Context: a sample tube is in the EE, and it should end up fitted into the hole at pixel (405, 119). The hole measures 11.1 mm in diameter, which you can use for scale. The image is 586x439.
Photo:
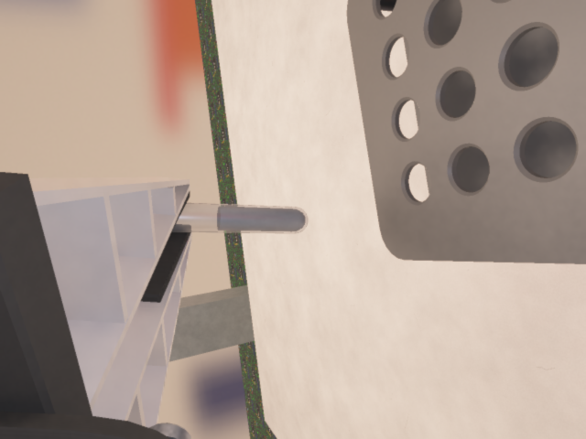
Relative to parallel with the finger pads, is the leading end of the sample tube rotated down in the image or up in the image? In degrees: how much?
6 degrees down

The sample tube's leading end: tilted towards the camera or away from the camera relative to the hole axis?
towards

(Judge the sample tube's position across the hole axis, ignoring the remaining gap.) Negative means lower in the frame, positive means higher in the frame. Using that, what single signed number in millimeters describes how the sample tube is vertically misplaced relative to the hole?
-28 mm

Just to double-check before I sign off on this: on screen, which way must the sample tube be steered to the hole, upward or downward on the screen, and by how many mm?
Upward, 28 mm

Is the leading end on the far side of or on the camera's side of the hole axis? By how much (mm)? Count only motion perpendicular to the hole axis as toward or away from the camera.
24 mm to the far side

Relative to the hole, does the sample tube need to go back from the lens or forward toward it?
Forward toward the lens, 24 mm.

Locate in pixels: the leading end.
(307, 220)

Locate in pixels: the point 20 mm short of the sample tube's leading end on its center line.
(247, 219)

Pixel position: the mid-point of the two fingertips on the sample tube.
(176, 209)

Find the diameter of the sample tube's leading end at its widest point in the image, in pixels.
12

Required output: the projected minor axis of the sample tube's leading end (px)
4

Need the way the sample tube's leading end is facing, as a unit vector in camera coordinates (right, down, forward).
[0.95, 0.03, 0.32]

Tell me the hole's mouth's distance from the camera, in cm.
11.8 cm

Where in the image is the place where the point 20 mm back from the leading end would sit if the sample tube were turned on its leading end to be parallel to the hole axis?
(248, 228)

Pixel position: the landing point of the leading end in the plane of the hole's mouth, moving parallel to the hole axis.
(365, 212)

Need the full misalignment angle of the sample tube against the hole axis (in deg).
9

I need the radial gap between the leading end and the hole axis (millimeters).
37
